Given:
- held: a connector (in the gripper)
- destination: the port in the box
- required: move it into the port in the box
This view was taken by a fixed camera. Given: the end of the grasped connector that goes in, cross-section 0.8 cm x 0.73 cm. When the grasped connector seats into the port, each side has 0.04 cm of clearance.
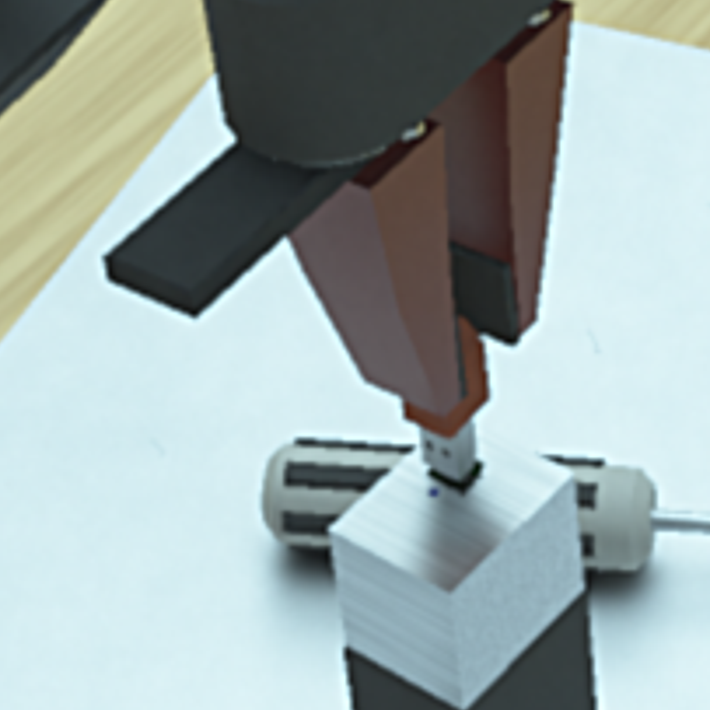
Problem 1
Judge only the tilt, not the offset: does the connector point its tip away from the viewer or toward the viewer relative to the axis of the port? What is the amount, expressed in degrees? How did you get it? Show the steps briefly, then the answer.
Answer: Tip at [453, 460]
10 mm back along its center line: [448, 418]
If it were straight, that would be at [448, 418]
The difference has a component of 0.0 px away from the viewer
At about 4.01 px/mm, that's 0.0 / 4.01 = 0.0 mm
Its top leans asin(0.0 / 10) = 0° that way
=> 0°
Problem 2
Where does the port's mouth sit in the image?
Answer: [457, 469]
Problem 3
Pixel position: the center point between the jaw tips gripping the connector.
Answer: [451, 356]
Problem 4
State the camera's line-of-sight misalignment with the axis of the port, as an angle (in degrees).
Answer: 46
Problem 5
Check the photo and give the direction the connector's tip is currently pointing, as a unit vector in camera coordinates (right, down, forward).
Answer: [0.09, 0.84, 0.54]
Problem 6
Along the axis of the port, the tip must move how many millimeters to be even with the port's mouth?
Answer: 1.7 mm
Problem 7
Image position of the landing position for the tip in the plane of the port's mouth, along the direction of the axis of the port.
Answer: [453, 467]
